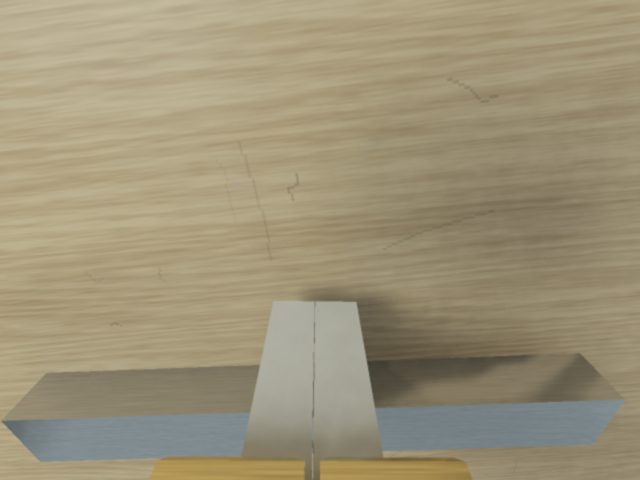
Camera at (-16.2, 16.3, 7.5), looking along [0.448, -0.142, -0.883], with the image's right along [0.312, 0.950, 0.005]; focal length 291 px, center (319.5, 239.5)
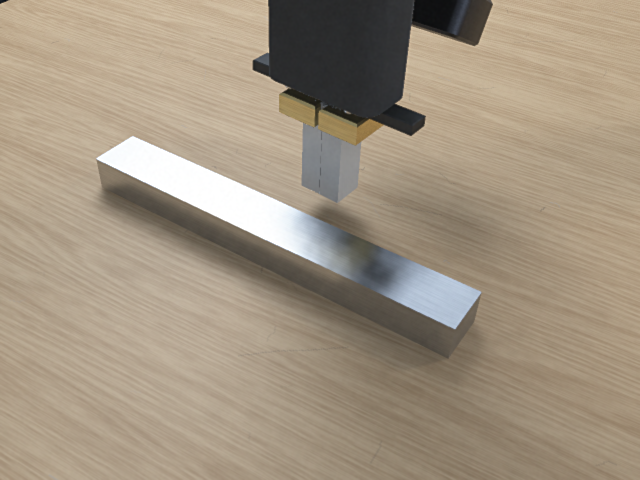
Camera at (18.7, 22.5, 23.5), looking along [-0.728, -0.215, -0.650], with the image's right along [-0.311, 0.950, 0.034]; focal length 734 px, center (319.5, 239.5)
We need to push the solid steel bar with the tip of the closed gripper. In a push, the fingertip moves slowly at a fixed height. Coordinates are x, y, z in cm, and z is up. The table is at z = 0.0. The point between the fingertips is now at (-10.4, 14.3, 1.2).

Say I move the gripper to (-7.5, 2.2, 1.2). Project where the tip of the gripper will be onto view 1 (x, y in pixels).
(50, 447)

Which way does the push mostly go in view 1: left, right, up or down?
left

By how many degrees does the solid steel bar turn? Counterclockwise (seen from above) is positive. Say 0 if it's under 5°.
15
